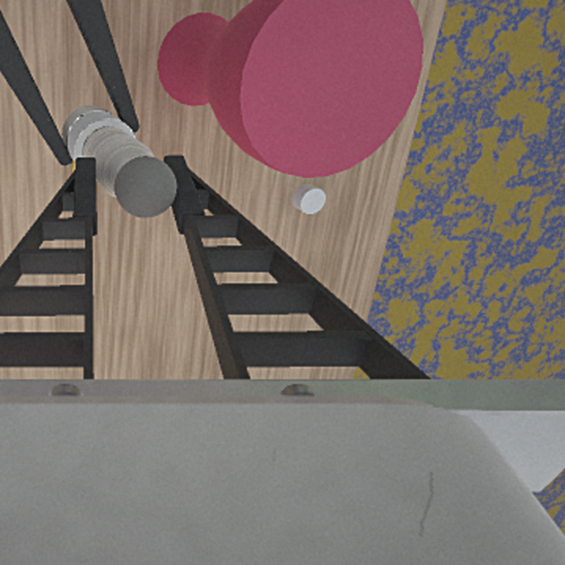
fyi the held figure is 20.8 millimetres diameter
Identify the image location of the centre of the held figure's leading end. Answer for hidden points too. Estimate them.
(108, 152)
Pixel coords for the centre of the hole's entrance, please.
(106, 150)
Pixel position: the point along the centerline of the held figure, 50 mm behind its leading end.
(150, 191)
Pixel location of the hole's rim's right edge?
(130, 149)
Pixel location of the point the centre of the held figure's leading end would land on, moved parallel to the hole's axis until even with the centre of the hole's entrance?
(102, 146)
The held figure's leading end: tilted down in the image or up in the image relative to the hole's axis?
Down
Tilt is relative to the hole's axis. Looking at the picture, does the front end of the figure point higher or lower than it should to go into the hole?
lower
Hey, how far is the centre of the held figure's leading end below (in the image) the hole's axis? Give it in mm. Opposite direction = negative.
-2.2
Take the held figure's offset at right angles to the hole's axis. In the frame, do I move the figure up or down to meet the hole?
down
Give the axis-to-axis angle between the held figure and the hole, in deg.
3.0°
